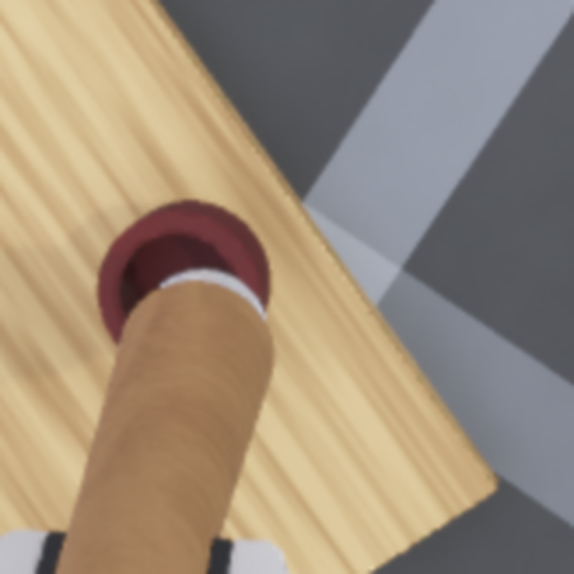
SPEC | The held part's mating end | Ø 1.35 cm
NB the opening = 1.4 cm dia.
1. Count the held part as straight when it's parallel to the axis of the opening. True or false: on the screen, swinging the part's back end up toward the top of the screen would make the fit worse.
False
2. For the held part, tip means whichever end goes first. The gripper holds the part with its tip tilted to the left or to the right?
The tip is tilted to the left.
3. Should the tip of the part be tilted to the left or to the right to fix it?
The tip should be tilted to the right.
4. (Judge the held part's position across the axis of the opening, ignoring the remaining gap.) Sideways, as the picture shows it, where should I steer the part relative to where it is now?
Further left
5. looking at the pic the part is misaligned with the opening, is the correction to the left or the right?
to the left
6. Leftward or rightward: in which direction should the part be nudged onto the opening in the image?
Leftward
